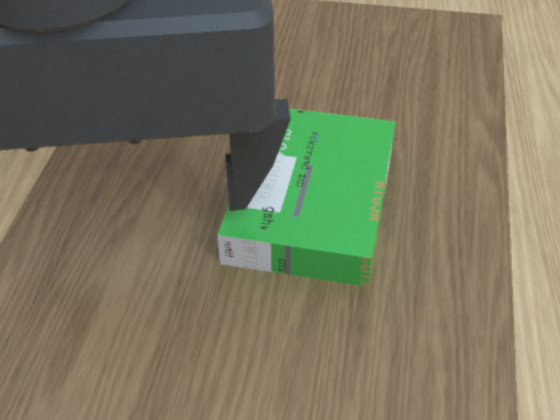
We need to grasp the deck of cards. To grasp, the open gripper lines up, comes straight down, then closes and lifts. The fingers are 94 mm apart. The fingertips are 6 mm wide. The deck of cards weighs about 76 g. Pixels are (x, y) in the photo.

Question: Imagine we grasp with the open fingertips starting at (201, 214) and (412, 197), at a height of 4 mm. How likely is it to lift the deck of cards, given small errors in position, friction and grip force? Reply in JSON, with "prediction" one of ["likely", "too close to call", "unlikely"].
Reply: {"prediction": "likely"}
